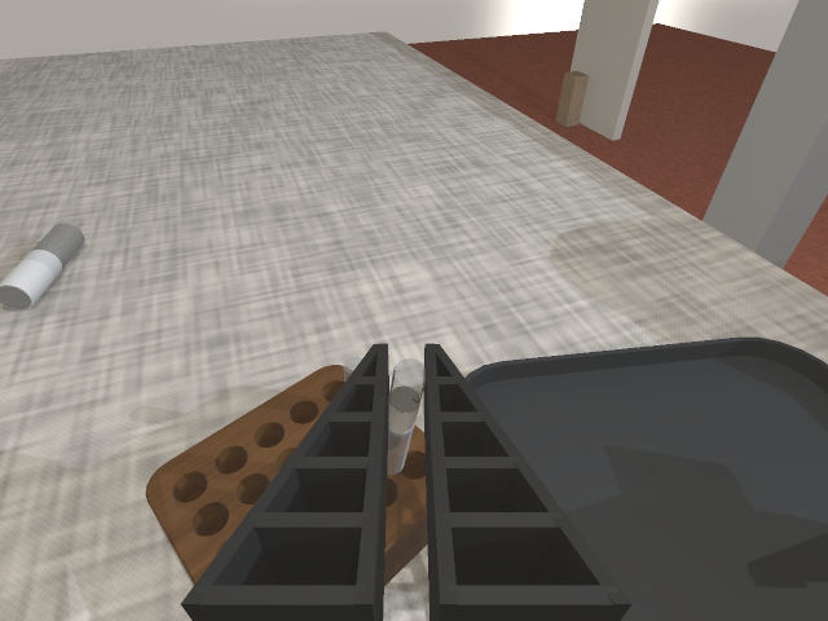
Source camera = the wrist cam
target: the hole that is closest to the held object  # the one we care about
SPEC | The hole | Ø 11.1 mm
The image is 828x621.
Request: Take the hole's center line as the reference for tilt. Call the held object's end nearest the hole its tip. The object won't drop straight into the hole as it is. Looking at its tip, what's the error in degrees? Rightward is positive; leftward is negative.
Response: -6°
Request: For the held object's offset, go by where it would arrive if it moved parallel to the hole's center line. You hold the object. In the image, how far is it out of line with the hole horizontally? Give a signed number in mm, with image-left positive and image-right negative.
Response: -3 mm
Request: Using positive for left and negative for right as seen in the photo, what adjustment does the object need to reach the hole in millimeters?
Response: +3 mm
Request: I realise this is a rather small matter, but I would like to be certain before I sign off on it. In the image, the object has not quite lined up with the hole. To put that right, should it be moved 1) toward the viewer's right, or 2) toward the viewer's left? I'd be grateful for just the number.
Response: 2
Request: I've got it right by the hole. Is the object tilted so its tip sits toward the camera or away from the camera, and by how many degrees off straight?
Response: Tip away from the camera, 8°
